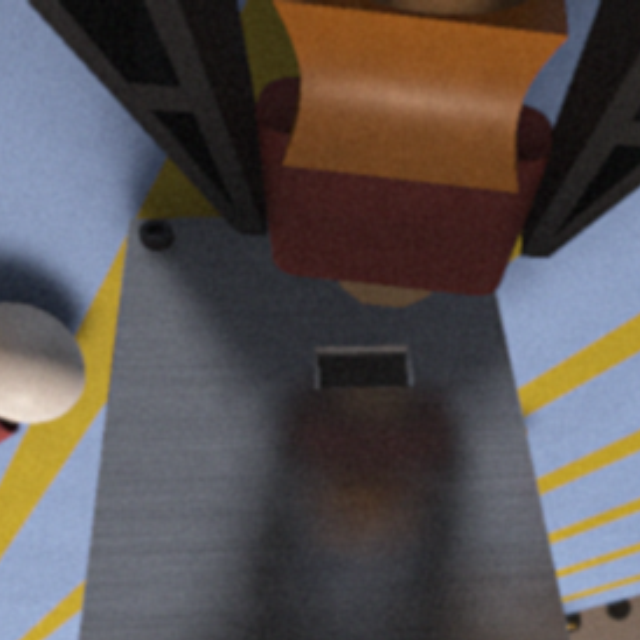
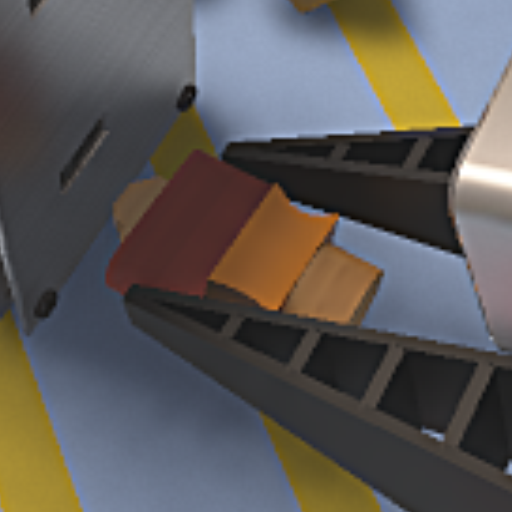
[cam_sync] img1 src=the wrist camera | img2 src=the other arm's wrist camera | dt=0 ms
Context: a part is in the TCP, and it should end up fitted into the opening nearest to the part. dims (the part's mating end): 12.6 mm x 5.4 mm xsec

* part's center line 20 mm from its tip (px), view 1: (401, 156)
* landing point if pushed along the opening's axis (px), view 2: (78, 176)
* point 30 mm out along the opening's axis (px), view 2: (231, 226)
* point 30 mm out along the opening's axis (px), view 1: (377, 176)
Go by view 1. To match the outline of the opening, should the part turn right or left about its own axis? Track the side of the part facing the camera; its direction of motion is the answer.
right
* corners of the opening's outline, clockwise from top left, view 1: (317, 350), (405, 348), (410, 383), (319, 385)
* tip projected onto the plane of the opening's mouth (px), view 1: (378, 344)
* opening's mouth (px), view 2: (84, 152)
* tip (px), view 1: (383, 299)
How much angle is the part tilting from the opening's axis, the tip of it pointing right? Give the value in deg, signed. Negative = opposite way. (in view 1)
-1
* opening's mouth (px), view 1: (363, 366)
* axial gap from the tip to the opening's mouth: 9.0 mm
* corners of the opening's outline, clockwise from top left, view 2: (104, 113), (107, 132), (64, 192), (61, 173)
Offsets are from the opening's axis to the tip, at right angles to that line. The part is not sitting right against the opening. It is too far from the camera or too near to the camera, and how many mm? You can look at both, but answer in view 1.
Too far from the camera, by 4.9 mm.
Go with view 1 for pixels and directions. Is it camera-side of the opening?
No.
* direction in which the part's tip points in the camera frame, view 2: [-0.86, -0.44, 0.25]
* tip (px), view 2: (121, 198)
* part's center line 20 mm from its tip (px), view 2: (217, 250)
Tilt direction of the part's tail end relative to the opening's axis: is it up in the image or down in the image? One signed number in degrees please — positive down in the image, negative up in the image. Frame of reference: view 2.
1
